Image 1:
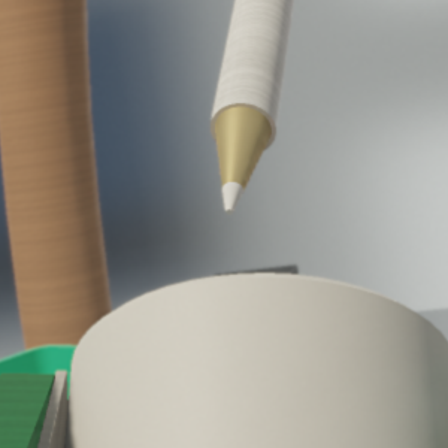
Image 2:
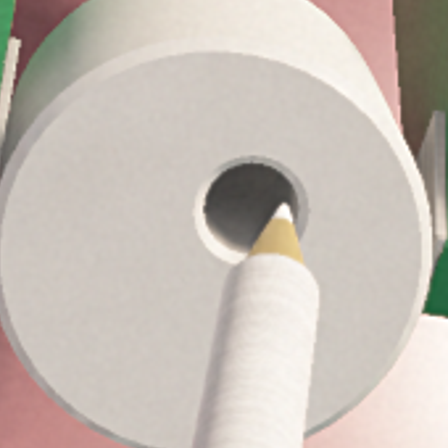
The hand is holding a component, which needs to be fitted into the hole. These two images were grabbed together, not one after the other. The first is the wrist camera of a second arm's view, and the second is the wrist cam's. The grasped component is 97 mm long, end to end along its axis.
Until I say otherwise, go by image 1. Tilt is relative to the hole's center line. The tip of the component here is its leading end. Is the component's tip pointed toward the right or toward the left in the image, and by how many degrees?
Toward the left, 5.9°
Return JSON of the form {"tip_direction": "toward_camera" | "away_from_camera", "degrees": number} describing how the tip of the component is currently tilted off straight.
{"tip_direction": "toward_camera", "degrees": 13.9}
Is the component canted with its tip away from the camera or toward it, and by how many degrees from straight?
Tip toward the camera, 13.9°
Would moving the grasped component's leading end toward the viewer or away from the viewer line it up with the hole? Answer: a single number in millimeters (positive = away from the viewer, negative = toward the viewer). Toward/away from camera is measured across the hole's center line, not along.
5.3
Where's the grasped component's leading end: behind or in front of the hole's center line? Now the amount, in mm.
In front, 5.3 mm
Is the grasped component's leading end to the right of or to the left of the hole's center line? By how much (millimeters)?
Left, 1.2 mm
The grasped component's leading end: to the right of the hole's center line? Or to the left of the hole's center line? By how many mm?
Left, 1.2 mm
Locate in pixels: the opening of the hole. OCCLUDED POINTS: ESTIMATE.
(237, 345)
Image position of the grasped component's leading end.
(229, 211)
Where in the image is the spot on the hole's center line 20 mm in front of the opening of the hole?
(238, 208)
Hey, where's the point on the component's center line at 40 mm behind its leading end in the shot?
(259, 33)
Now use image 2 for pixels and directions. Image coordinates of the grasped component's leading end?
(283, 208)
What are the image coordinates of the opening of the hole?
(251, 211)
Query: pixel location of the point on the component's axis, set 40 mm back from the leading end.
(247, 440)
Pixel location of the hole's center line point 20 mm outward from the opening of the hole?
(264, 270)
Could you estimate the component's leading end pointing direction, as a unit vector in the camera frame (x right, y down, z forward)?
[0.13, -0.49, 0.86]
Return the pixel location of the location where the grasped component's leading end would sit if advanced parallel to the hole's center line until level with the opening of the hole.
(272, 165)
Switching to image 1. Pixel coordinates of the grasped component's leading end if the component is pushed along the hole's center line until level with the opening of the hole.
(227, 323)
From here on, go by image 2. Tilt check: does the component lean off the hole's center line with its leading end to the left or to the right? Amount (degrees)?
Right, 11.0°
